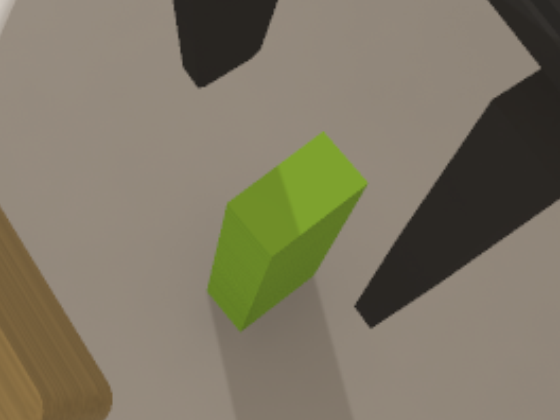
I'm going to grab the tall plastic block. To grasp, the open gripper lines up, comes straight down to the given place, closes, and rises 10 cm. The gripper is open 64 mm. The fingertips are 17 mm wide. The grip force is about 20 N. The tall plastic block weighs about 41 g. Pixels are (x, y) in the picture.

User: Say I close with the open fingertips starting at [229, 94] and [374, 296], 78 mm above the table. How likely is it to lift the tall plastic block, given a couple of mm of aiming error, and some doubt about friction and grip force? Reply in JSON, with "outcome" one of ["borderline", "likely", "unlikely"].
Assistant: {"outcome": "likely"}
